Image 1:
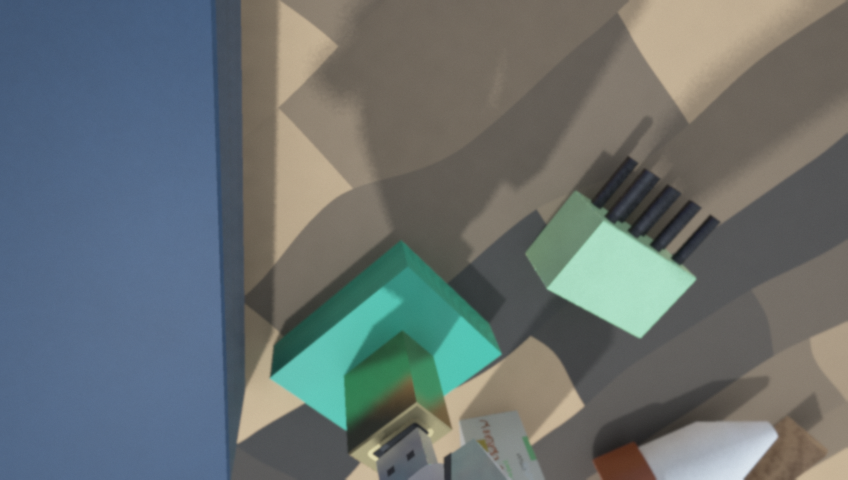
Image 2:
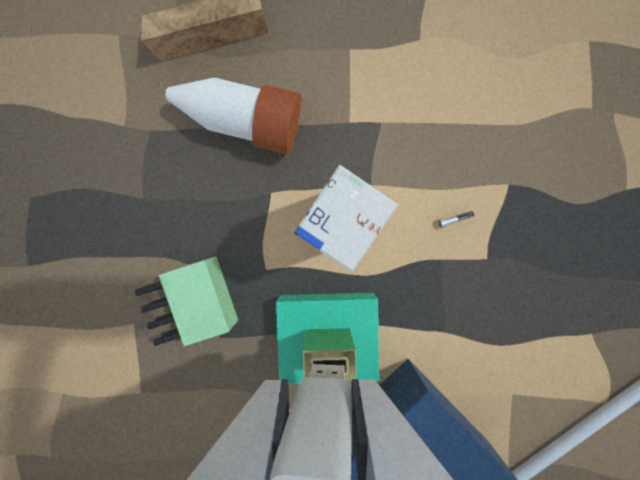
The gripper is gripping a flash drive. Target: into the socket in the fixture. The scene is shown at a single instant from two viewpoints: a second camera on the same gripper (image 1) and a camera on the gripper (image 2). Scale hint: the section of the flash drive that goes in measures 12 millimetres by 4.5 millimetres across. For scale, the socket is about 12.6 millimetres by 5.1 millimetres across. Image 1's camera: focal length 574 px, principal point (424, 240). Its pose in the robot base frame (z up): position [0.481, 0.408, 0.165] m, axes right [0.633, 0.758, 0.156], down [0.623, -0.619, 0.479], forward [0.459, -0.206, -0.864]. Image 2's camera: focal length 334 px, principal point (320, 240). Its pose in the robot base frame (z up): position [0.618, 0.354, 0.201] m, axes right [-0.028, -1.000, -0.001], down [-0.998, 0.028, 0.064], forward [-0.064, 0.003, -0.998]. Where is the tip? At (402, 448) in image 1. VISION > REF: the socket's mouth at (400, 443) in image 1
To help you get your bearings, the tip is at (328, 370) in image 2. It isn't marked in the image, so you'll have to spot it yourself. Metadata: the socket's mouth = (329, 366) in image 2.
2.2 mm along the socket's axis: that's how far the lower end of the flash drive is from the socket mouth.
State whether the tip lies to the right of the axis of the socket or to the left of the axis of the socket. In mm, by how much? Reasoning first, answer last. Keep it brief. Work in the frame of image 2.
Tip at (328, 370), socket at (329, 366)
Gap along the axis ≈ 2.2 mm
Pushed straight in, it lands at (328, 367)
Its miss has a component of 1.6 px left
Scale that way ≈ 2.65 px/mm
Offset = 1.6 / 2.65 = 0.6 mm
Answer: left, 0.6 mm
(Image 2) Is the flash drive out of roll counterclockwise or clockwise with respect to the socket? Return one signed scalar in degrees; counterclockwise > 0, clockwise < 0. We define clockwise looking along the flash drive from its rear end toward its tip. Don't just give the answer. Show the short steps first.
Across its tip, its midline runs from (312, 369) to (344, 371)
Matched to the socket, that would run from (312, 369) to (344, 370)
So it's rolled about 2° clockwise
Answer: -2
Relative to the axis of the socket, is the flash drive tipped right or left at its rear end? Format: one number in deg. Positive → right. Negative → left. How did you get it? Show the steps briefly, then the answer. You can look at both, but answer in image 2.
Tip at (328, 370)
30 mm back along its center line: (319, 423)
If it were straight, that would be at (331, 418)
The difference has a component of 11.8 px left
At about 3.56 px/mm, that's 11.8 / 3.56 = 3.3 mm
Its rear end leans asin(3.3 / 30) = 6° that way, so its tip points right
Answer: -6
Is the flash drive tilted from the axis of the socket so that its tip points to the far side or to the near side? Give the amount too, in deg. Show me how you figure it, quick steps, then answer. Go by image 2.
If it were straight, the flash drive would be seen about 25° from end-on
It's seen about 28° from end-on
Its rear end leans 28 - 25 = 3° to the far side, so its tip points to the near side
Answer: near side, 3°
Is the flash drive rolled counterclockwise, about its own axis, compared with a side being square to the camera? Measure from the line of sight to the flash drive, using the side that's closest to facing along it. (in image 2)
yes
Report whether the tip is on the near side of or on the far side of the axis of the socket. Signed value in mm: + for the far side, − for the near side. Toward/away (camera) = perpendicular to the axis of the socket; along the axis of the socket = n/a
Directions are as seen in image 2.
0.4
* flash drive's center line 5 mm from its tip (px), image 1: (407, 466)
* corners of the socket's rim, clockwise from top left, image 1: (371, 453), (415, 421), (430, 432), (386, 463)
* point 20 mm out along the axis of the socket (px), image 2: (331, 394)
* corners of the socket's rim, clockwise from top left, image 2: (312, 360), (346, 359), (346, 372), (313, 373)
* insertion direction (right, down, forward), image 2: [0.00, -0.06, 1.00]
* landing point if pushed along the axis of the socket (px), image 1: (401, 440)
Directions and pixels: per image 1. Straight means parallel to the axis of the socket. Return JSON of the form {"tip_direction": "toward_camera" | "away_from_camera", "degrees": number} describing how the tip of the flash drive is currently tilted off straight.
{"tip_direction": "away_from_camera", "degrees": 6}
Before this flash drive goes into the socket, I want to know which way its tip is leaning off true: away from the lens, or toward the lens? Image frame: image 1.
Away from the lens
